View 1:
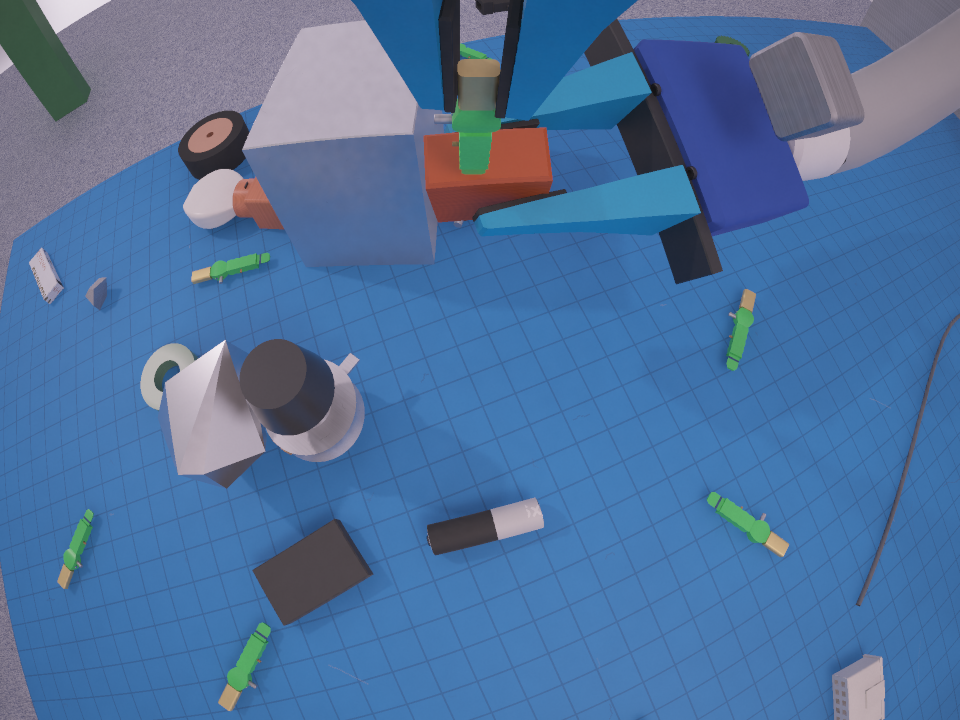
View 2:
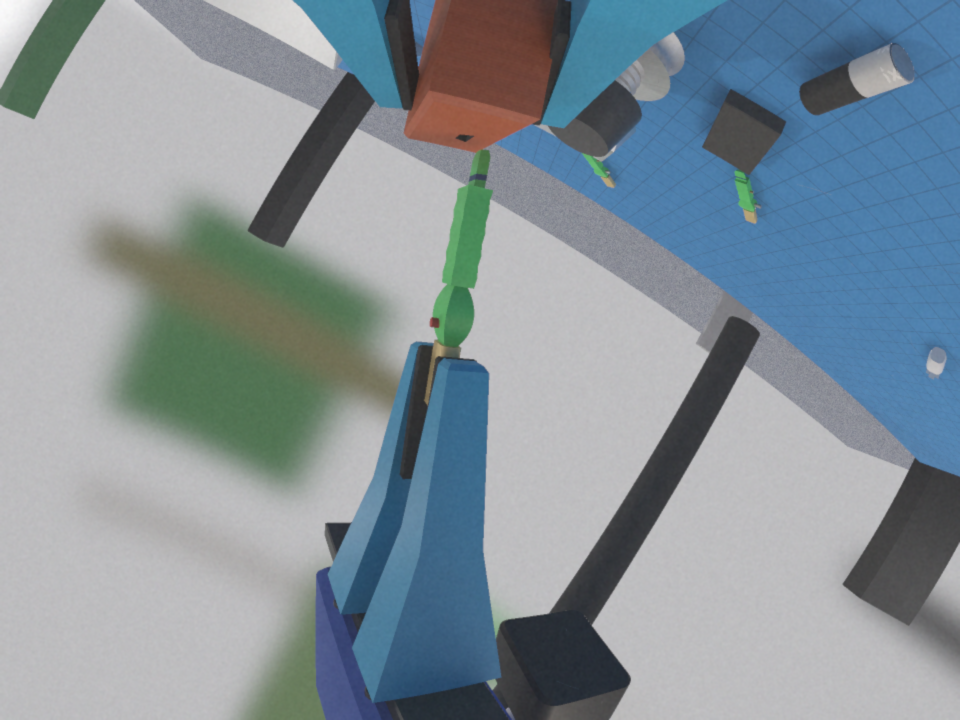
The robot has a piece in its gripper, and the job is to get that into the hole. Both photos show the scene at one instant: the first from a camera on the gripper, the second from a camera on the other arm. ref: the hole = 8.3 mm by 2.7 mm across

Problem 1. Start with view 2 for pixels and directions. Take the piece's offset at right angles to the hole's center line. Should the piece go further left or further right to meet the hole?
left

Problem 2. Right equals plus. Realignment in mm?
-4.2 mm

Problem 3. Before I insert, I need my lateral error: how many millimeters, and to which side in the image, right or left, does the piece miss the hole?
4.2 mm, right

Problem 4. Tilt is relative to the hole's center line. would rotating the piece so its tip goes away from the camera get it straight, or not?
no

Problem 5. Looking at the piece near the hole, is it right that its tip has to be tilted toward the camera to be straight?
Yes

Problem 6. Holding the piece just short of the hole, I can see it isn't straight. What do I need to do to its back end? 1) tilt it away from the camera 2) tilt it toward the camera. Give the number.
1

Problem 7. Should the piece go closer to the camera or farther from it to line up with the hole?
Closer

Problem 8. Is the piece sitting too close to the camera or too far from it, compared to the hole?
Too far
